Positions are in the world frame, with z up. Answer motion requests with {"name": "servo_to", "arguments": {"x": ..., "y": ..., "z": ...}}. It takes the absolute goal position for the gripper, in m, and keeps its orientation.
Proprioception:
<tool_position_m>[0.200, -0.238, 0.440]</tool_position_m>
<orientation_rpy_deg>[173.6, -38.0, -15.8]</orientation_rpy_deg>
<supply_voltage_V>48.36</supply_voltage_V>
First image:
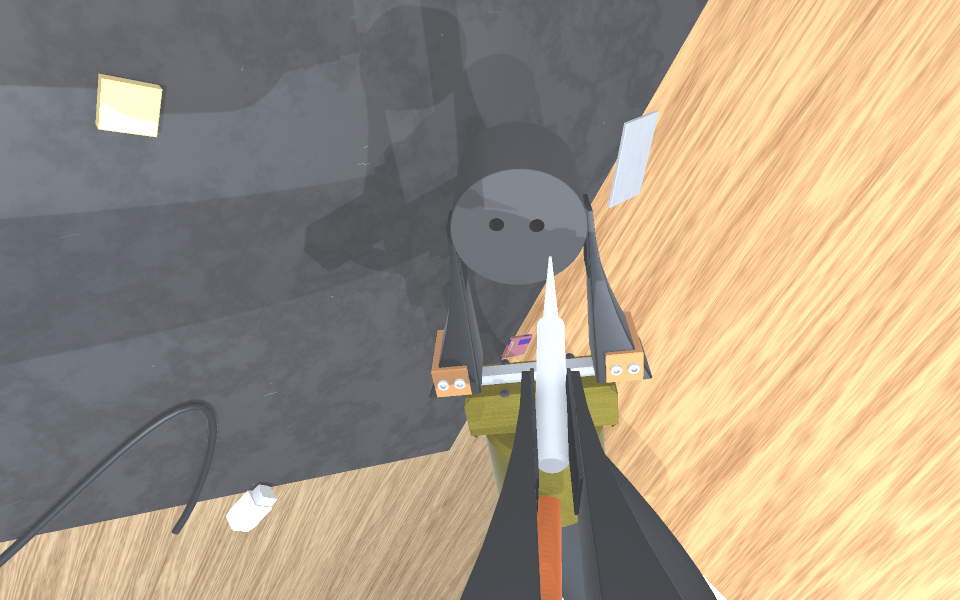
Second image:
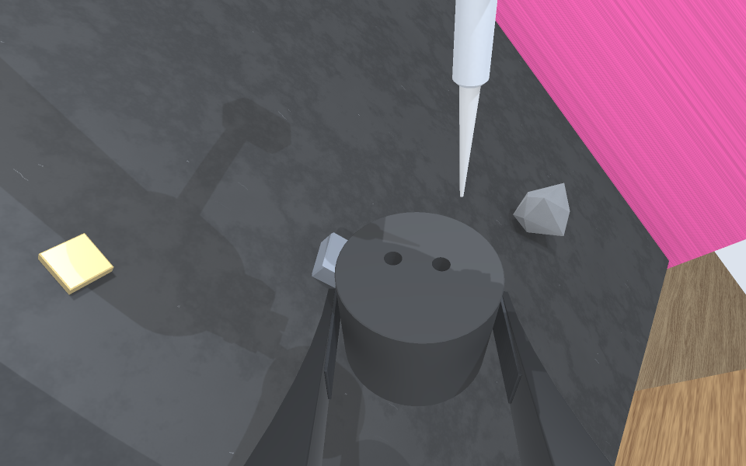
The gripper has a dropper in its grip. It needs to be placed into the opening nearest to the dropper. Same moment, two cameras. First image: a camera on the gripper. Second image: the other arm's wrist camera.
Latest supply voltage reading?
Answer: 48.36 V
